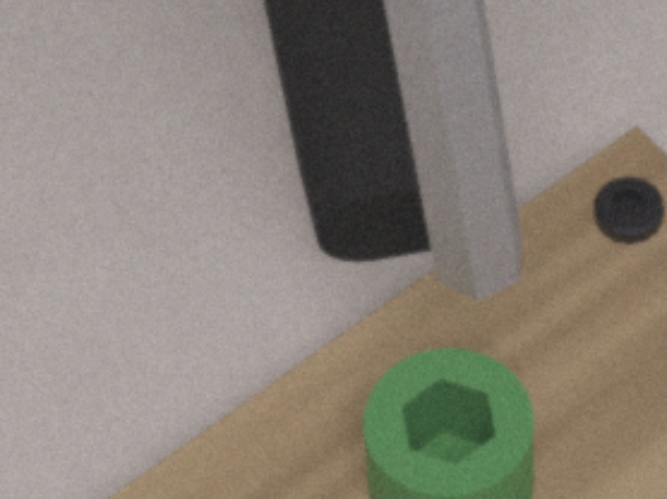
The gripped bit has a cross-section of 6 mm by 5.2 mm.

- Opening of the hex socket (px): (448, 421)
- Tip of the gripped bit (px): (480, 264)
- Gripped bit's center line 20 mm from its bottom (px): (447, 72)
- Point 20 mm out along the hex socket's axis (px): (442, 259)
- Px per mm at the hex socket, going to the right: 15.1
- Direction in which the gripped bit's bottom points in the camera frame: [0.08, 0.57, 0.82]
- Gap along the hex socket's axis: 1.6 cm
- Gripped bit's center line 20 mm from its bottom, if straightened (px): (476, 83)
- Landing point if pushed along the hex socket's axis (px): (484, 392)
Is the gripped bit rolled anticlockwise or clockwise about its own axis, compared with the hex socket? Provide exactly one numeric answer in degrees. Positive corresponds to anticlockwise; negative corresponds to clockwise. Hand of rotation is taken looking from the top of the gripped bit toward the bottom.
-13
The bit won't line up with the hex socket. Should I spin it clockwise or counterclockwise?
Spin it 13° counterclockwise.
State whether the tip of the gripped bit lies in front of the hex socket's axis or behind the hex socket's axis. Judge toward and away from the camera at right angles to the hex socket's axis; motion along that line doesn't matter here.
Behind
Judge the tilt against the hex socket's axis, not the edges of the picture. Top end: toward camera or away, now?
away
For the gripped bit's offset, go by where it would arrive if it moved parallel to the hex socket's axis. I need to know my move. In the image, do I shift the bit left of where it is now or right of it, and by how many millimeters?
Left of it, 2 mm
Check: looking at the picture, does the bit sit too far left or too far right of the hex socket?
Too far right
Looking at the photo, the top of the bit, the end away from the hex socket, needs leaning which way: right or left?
right
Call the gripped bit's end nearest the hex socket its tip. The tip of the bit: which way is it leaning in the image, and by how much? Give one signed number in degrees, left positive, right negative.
-5°
